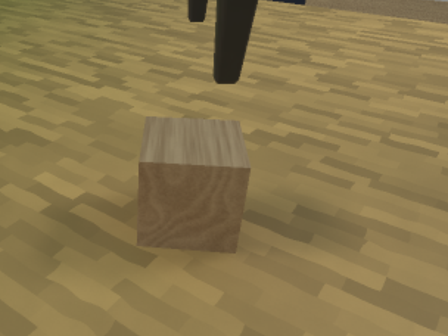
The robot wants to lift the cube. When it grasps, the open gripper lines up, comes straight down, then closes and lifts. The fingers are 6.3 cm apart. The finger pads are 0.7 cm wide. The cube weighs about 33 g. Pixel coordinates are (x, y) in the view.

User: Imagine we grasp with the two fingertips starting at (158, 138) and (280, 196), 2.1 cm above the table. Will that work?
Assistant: No
